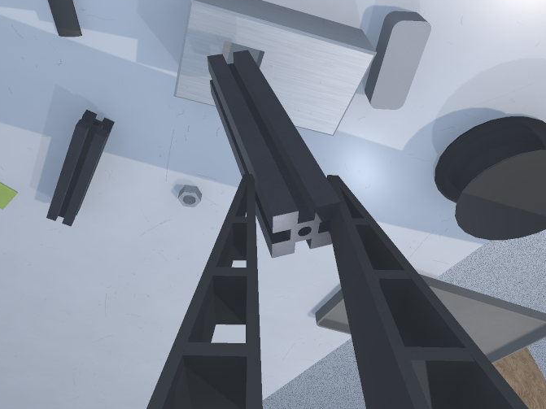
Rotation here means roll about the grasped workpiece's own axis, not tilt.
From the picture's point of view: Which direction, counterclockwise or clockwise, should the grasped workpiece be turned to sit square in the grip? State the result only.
Clockwise
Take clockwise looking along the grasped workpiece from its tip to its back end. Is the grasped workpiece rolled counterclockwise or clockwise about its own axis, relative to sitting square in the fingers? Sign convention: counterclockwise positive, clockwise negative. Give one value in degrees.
-3
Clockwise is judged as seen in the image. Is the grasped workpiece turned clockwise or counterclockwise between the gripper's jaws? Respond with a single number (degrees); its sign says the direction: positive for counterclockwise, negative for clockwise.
+3
